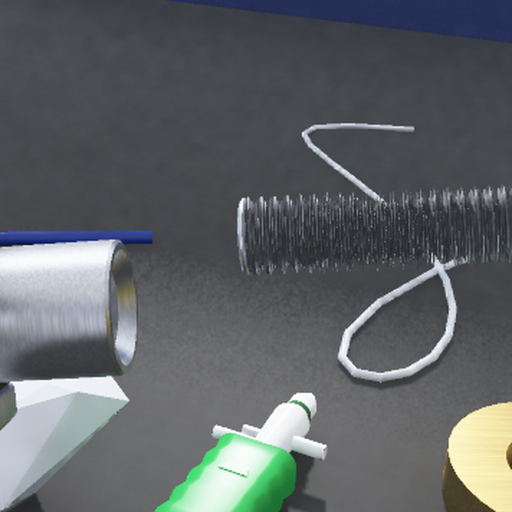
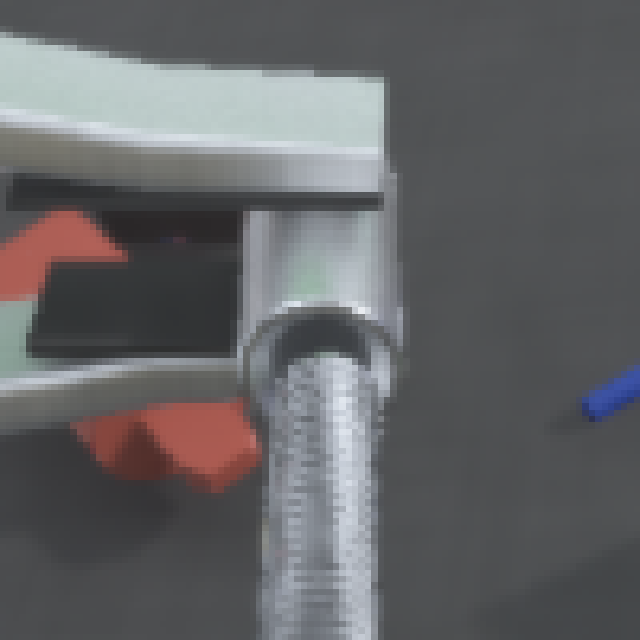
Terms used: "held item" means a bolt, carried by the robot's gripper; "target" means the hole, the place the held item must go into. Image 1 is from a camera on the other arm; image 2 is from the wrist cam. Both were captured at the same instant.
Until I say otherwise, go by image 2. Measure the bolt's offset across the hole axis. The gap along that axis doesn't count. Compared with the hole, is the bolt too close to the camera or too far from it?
Too close

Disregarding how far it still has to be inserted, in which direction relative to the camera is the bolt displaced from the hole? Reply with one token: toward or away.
toward

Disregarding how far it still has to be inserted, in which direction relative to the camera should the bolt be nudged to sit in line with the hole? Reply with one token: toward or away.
away
